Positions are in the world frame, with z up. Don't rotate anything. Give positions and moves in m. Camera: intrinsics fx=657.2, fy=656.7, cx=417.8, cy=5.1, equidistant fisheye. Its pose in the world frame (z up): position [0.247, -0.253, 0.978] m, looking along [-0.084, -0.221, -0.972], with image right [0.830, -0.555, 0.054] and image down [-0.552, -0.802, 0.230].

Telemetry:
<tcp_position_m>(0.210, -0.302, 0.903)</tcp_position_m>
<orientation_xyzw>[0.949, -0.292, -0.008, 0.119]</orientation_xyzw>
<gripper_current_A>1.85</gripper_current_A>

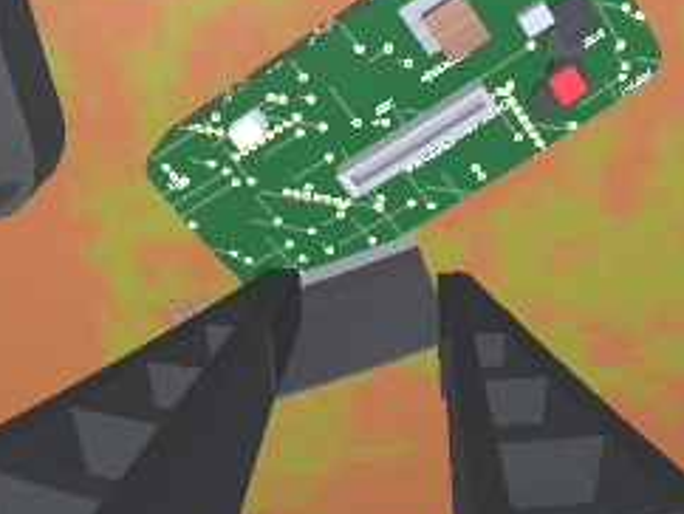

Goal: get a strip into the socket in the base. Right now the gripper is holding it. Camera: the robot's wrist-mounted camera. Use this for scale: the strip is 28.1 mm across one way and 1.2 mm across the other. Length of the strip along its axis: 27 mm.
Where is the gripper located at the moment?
(0.210, -0.302, 0.903)
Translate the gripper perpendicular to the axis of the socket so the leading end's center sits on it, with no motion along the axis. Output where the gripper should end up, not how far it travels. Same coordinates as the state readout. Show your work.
Now at (0.210, -0.302, 0.903)
Move by (0.018, 0.000, 0.000)
x: 0.210 + 0.018 = 0.228
y: -0.302 + 0.000 = -0.302
z: 0.903 + 0.000 = 0.903
Answer: (0.228, -0.302, 0.903)
